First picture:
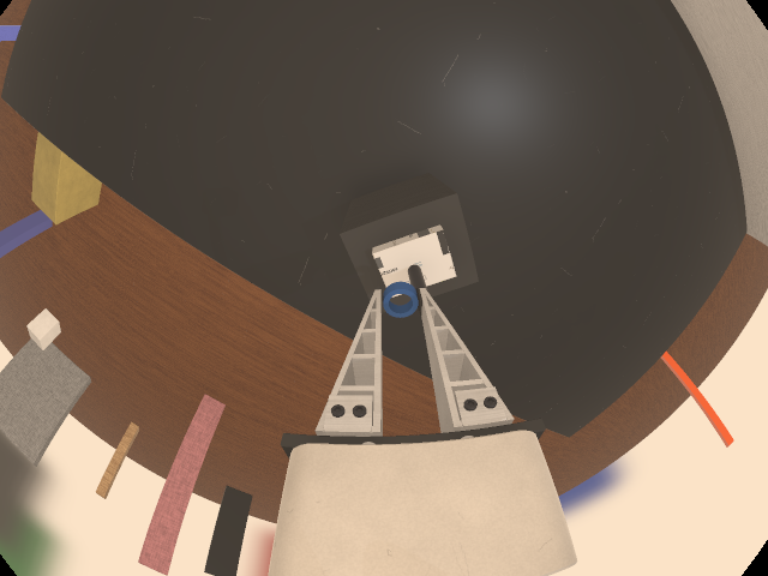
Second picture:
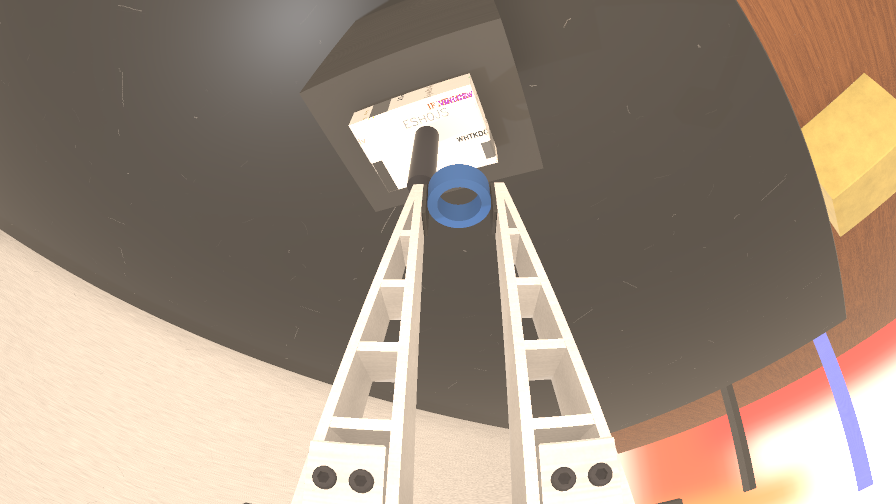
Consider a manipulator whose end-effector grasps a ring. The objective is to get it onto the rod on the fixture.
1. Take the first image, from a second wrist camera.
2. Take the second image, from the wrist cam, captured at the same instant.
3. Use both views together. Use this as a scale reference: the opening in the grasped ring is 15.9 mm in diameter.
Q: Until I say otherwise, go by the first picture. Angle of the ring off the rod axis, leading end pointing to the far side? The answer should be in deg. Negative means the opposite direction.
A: -2

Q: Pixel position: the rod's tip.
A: (420, 294)

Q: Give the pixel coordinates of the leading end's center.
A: (400, 295)

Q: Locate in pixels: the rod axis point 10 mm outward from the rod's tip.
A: (422, 301)

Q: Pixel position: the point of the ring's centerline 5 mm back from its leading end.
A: (400, 300)

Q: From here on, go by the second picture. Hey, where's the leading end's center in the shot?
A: (458, 188)

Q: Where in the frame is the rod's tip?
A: (421, 186)

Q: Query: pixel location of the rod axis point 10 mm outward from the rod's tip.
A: (419, 203)

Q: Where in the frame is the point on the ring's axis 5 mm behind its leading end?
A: (459, 196)

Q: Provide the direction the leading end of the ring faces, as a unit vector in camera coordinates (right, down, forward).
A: [-0.01, -0.73, 0.69]

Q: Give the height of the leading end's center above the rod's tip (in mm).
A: 1.6 mm

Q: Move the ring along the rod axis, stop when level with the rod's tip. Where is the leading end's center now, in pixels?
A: (458, 186)

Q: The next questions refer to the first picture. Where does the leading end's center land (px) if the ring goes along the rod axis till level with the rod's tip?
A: (399, 294)

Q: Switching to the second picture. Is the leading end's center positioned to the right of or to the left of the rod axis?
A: right

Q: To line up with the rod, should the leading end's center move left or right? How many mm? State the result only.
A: left, 14.3 mm
